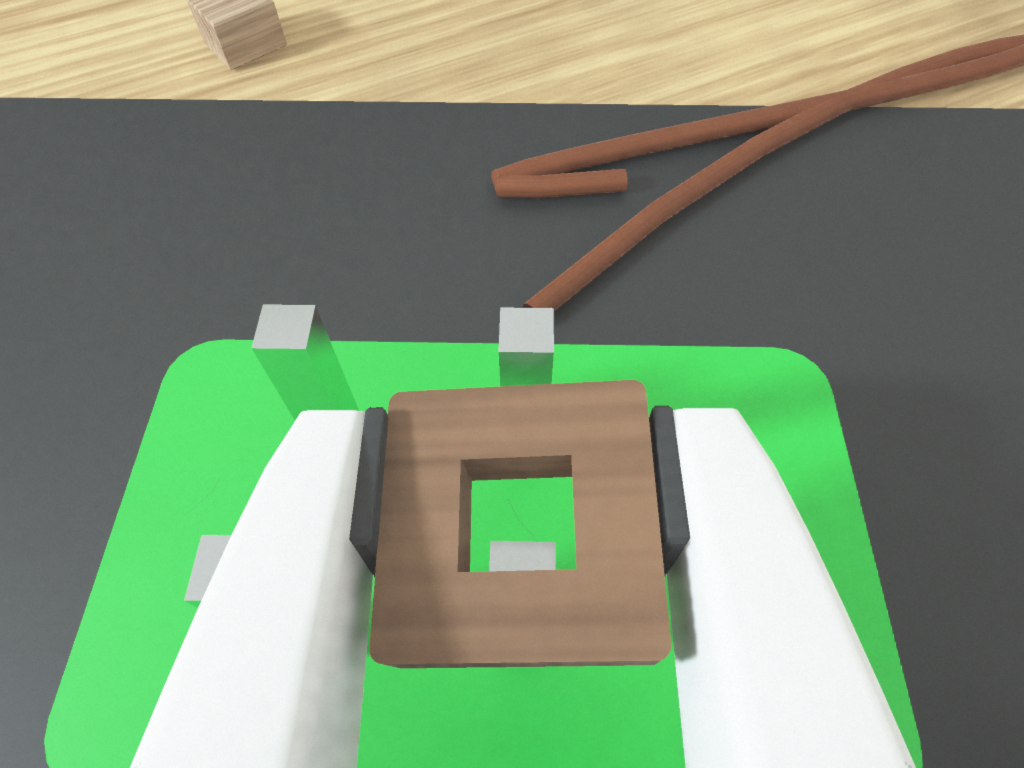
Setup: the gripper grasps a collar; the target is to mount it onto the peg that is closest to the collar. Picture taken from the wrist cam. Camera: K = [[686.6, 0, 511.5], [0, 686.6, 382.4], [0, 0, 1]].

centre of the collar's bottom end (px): (522, 529)
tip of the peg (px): (522, 573)
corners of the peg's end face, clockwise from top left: (490, 540), (555, 542), (555, 608), (487, 607)
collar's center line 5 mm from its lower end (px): (518, 517)
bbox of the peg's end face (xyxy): [487, 540, 555, 608]
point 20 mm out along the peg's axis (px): (522, 508)
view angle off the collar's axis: 14°
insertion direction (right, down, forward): [0.01, 0.52, 0.86]
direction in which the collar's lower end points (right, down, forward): [0.11, 0.43, 0.90]
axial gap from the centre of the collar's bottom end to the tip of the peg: 5 mm
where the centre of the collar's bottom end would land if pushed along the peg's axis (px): (522, 544)
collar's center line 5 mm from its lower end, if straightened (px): (522, 512)
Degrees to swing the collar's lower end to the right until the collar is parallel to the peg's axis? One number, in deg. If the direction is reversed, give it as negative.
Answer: -5
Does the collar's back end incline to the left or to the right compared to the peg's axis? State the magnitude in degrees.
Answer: 5° left
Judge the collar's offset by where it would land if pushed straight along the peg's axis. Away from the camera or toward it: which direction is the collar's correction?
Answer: Toward the camera.
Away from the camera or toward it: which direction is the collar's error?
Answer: Away from the camera.
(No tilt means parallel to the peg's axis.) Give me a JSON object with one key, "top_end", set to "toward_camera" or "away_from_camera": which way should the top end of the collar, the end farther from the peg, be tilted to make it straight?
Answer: {"top_end": "away_from_camera"}
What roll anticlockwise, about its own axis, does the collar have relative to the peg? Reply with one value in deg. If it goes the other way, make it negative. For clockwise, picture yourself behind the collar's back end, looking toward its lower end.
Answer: 1
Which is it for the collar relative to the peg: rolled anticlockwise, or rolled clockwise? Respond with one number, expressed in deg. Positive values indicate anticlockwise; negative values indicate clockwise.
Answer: 1
